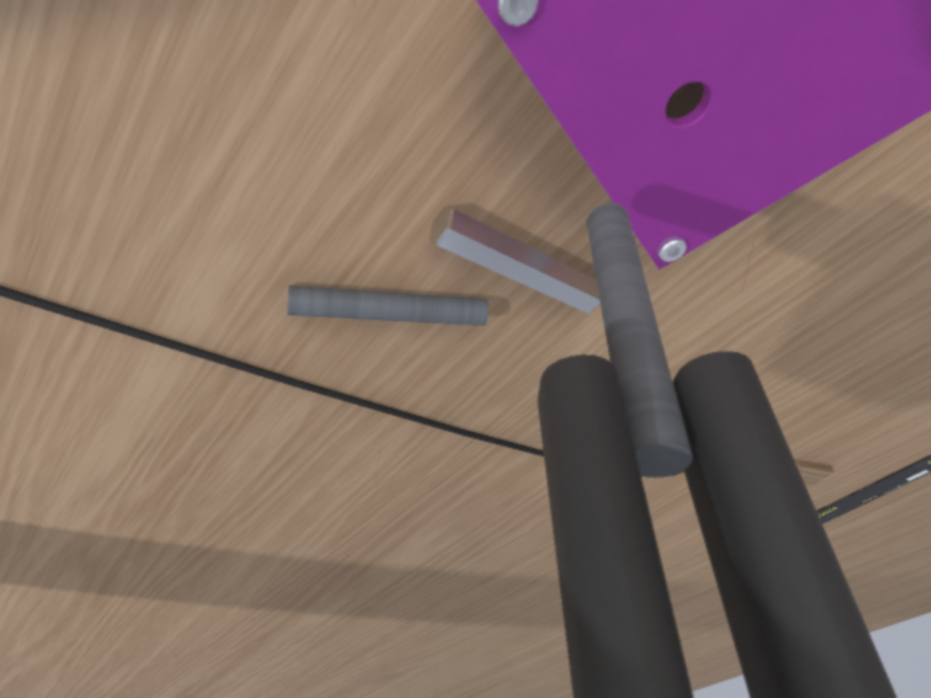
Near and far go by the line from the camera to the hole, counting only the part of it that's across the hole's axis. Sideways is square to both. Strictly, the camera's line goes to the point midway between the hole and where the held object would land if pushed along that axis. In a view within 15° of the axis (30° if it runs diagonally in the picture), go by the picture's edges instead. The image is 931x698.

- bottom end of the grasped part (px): [607, 221]
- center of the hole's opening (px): [688, 105]
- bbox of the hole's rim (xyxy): [666, 82, 710, 126]
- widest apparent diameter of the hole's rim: 51 px
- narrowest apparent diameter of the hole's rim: 35 px
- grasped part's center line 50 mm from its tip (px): [648, 409]
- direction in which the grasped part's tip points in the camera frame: [0.05, -0.72, 0.70]
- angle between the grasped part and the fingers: 6°
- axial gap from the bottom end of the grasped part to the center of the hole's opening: 15.0 mm
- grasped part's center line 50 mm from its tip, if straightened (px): [707, 415]
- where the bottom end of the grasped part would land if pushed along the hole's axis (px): [587, 181]
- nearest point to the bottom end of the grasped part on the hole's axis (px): [719, 141]
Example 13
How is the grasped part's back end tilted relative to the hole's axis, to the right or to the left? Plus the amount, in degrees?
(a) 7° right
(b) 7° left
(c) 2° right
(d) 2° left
b
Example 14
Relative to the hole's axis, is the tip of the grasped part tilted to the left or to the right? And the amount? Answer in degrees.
right, 7°
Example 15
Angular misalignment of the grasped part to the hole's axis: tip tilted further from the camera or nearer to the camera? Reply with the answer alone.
further
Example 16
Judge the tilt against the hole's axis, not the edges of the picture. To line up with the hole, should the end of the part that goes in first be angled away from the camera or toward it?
toward
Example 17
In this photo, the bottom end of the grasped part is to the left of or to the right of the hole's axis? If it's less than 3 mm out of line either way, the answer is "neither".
left
